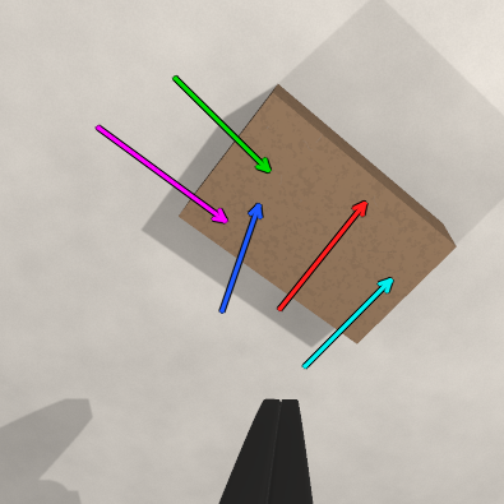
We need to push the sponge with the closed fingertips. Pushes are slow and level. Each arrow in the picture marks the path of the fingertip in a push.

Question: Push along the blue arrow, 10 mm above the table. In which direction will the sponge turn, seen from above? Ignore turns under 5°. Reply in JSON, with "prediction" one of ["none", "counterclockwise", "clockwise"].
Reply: {"prediction": "clockwise"}
